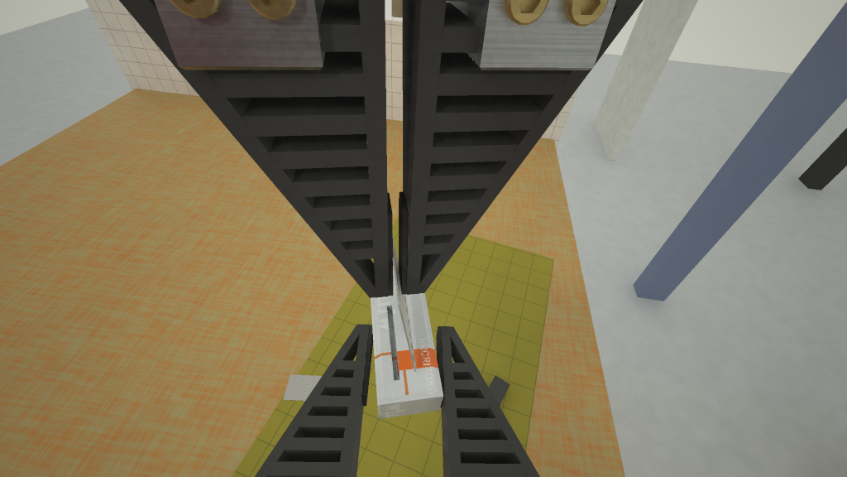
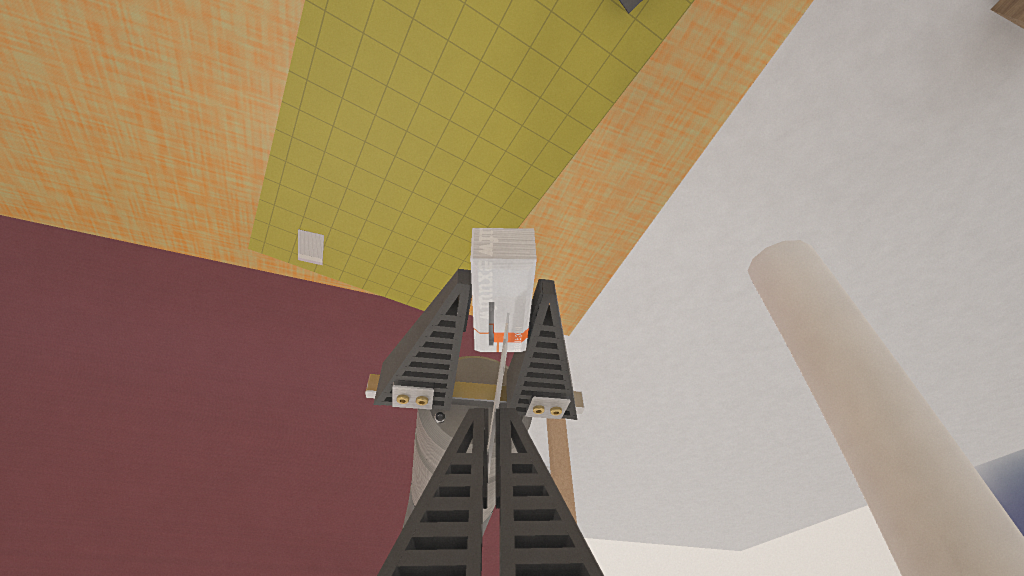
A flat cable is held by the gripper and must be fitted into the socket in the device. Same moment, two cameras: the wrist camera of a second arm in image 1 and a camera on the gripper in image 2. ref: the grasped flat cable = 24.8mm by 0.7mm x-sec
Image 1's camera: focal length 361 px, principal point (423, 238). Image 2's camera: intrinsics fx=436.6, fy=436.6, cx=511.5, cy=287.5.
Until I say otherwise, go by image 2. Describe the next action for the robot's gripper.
Swing the flat cable's rear end 7.9° to the right and 3.3° nearer to the camera, pivoting on its tip. Shift the flat cable 6 mm to the left. Then push it straight in.
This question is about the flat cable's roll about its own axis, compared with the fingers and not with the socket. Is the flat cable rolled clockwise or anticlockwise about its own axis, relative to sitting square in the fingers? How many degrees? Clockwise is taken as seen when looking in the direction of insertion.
0.2° anticlockwise
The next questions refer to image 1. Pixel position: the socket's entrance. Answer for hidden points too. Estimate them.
(393, 339)
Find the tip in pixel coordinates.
(410, 333)
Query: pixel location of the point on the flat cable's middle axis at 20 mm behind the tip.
(403, 304)
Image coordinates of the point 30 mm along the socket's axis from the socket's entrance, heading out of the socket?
(393, 287)
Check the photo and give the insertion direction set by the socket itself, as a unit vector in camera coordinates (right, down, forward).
[-0.07, 0.67, 0.74]
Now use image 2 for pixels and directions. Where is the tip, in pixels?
(507, 332)
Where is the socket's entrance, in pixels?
(491, 325)
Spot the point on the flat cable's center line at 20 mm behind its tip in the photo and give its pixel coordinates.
(499, 385)
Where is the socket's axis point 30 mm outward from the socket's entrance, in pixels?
(490, 405)
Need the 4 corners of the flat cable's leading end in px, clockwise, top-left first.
(507, 313), (509, 313), (507, 350), (505, 349)
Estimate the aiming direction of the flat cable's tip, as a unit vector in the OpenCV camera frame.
[0.12, -0.79, 0.61]
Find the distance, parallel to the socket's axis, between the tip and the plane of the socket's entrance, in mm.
3 mm
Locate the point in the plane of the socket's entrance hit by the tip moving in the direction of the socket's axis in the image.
(507, 325)
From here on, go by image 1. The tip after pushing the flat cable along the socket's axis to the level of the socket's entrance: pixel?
(409, 337)
